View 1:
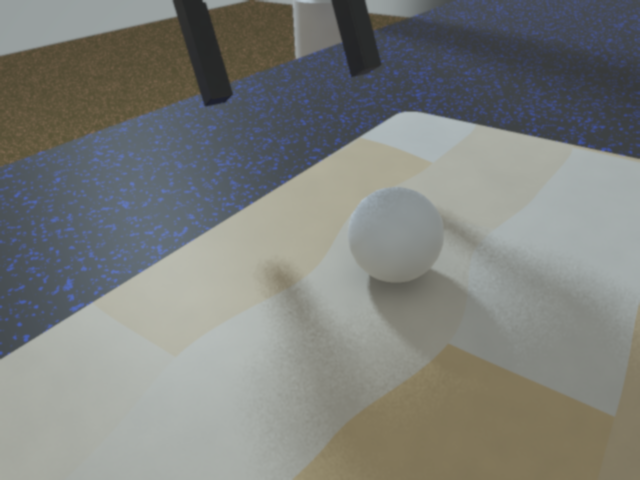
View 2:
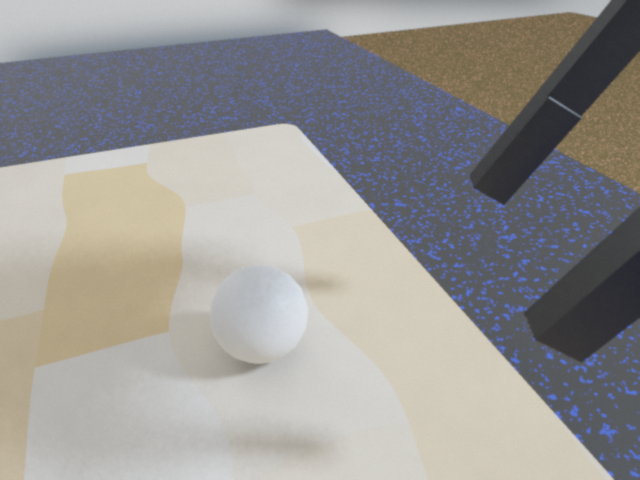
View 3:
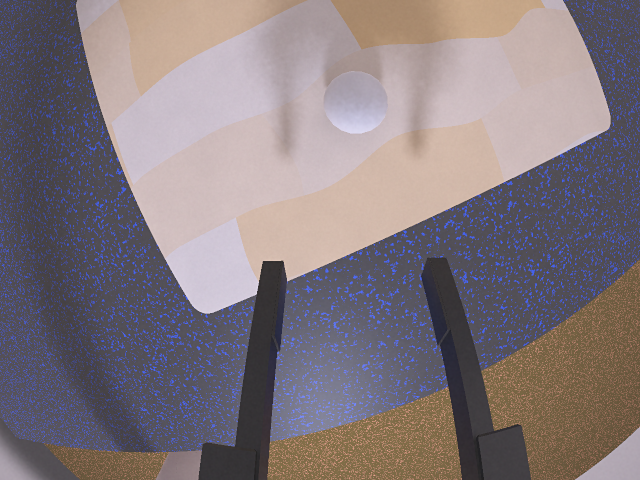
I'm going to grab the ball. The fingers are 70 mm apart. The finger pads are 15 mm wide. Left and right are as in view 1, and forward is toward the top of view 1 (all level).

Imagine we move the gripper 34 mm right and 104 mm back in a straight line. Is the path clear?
Yes
